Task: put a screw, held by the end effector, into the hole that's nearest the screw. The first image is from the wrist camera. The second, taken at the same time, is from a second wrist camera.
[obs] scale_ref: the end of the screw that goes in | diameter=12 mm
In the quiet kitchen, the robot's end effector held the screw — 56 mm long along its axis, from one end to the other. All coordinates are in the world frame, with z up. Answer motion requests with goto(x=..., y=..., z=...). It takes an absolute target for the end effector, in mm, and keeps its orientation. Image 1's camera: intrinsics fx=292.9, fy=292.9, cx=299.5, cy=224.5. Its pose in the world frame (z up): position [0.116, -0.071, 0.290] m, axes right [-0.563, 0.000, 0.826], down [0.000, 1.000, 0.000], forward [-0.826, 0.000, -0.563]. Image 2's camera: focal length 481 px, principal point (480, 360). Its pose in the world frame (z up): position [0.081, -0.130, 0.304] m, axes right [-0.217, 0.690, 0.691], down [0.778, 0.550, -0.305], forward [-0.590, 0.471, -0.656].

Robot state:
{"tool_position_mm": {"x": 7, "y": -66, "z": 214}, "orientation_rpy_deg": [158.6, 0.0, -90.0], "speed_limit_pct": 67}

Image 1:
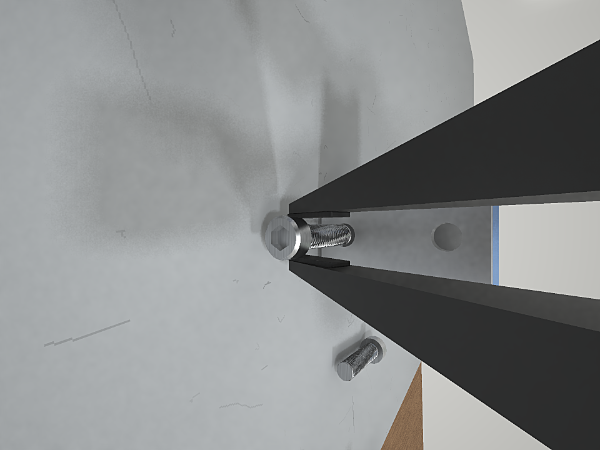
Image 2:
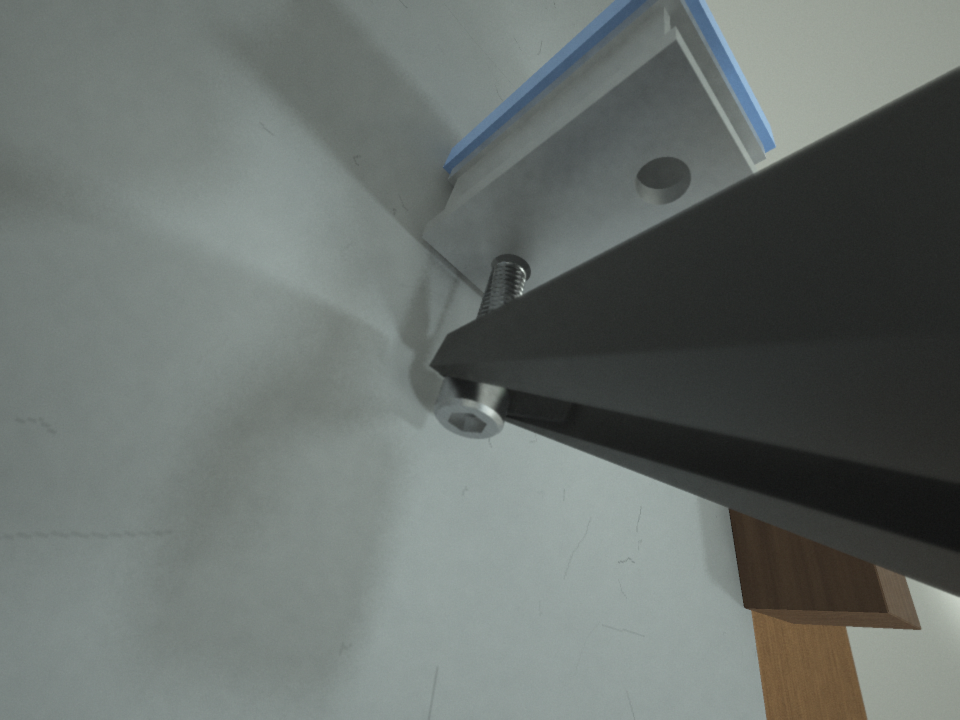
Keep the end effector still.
goto(x=7, y=-66, z=214)

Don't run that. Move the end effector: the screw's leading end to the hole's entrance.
goto(x=5, y=-66, z=214)
